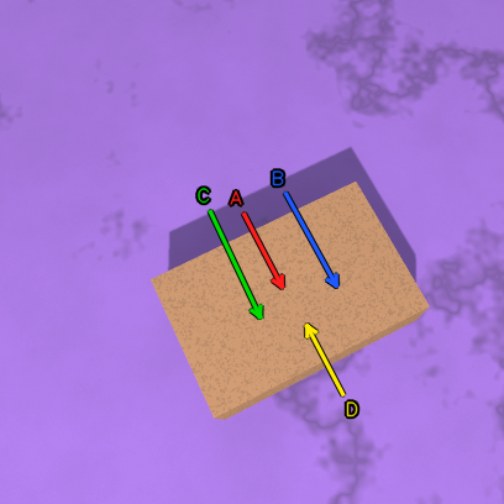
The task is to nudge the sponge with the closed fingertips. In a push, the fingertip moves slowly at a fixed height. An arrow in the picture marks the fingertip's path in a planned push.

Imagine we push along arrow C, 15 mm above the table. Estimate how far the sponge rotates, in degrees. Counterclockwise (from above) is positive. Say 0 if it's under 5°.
26
